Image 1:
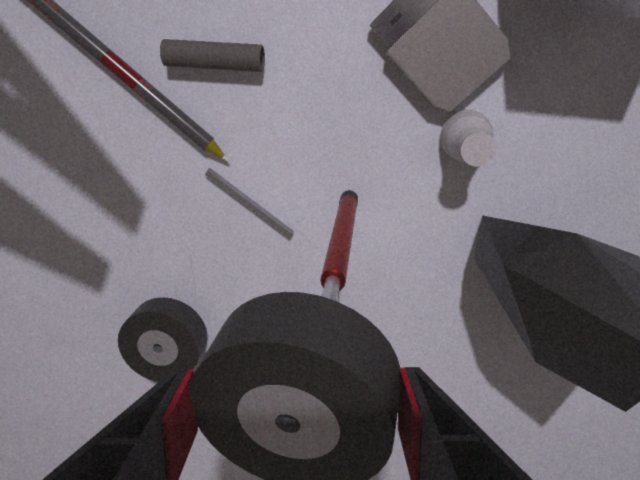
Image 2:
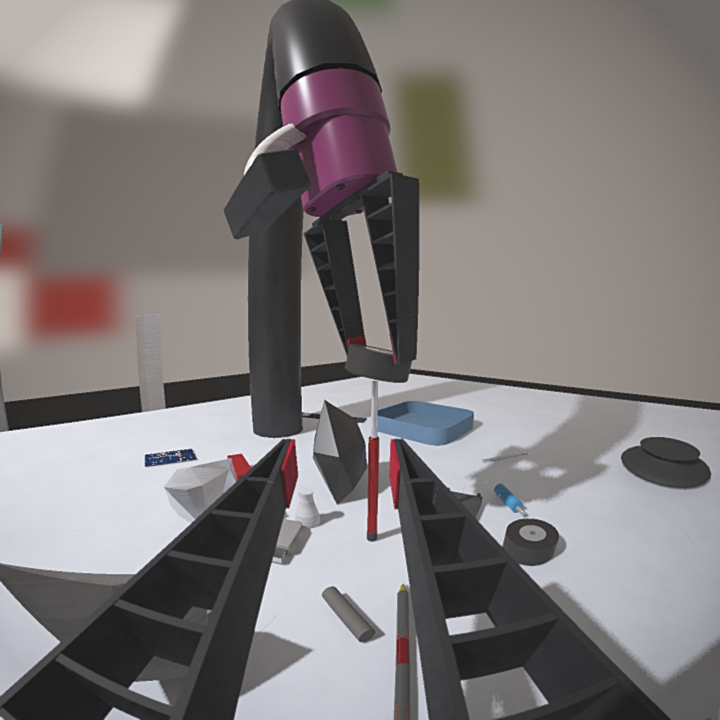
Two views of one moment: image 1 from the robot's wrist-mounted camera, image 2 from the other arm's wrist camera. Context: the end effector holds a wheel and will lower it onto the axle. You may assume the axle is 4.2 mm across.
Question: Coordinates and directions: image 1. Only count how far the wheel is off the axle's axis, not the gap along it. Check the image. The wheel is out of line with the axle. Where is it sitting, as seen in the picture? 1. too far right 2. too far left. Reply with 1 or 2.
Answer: 2

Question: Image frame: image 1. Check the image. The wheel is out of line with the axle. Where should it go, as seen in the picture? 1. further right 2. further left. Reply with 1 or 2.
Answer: 1

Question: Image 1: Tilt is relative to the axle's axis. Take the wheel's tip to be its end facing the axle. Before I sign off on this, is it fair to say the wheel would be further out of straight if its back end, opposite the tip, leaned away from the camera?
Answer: Yes

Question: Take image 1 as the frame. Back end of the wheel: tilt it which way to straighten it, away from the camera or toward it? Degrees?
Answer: Toward the camera, 10°

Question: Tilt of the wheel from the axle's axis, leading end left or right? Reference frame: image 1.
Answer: Right

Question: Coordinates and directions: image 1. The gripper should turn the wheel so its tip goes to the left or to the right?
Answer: So the tip goes to the left.
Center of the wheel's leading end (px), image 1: (307, 365)
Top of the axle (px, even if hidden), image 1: (318, 355)
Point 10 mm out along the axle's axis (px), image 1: (312, 384)
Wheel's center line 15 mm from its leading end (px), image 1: (288, 421)
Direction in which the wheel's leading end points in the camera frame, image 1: [0.22, -0.51, 0.83]
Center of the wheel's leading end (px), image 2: (376, 374)
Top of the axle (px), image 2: (374, 381)
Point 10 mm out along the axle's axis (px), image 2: (374, 365)
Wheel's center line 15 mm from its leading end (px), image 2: (381, 351)
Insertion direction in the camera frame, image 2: [0.00, 0.99, 0.11]
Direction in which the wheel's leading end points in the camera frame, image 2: [-0.20, 0.97, 0.12]
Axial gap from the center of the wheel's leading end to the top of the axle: 4.3 mm
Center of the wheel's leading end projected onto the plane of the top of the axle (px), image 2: (376, 381)
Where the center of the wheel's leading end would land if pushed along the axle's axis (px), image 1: (310, 354)
